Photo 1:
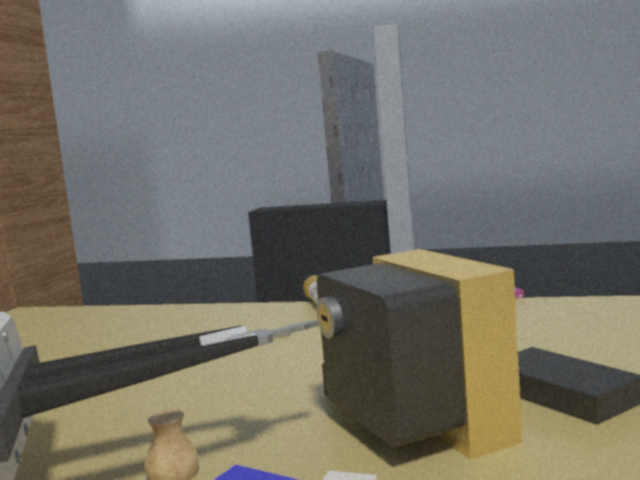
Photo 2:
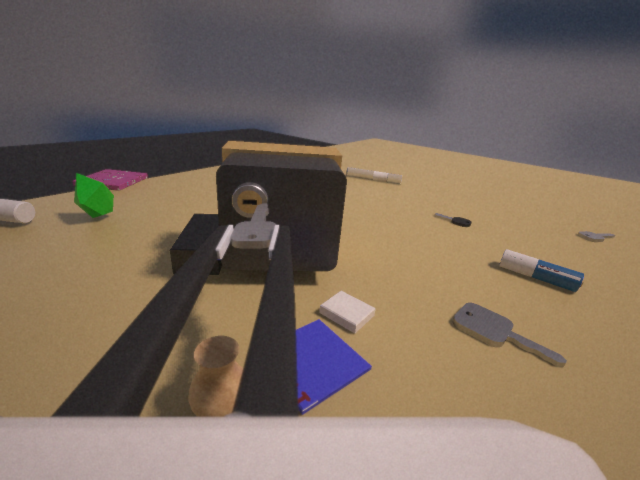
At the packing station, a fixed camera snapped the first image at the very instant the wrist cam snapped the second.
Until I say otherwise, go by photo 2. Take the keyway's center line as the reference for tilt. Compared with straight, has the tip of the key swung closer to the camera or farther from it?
closer

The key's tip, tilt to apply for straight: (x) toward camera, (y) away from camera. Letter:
y

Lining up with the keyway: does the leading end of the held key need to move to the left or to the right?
Left

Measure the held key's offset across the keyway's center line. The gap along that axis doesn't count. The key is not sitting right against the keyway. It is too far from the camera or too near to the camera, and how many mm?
Too near to the camera, by 2.7 mm.

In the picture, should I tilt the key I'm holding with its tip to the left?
Yes

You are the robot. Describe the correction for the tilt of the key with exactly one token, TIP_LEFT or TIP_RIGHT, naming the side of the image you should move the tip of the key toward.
TIP_LEFT

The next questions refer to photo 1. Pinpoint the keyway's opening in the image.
[324, 318]

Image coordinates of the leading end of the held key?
[317, 322]

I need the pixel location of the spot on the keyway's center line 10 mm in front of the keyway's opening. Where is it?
[304, 322]

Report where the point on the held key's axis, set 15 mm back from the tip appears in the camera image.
[285, 330]

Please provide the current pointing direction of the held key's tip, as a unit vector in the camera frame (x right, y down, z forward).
[0.94, -0.20, 0.29]

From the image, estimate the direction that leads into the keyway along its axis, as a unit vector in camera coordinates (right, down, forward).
[0.91, -0.14, 0.39]

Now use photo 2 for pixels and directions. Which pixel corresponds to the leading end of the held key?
[265, 205]

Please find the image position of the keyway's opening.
[249, 202]

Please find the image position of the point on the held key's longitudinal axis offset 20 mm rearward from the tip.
[258, 222]

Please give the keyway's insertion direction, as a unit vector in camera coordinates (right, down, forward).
[-0.10, -0.44, 0.89]

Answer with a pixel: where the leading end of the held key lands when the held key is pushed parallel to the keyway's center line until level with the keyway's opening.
[265, 200]

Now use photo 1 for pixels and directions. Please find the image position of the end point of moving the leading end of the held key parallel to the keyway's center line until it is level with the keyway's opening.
[332, 319]

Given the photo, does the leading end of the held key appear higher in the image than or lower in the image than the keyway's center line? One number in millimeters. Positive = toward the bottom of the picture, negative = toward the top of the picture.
1.4

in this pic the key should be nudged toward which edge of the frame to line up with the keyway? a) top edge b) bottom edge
a

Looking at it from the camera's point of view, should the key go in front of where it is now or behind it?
behind

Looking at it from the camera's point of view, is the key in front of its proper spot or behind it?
front
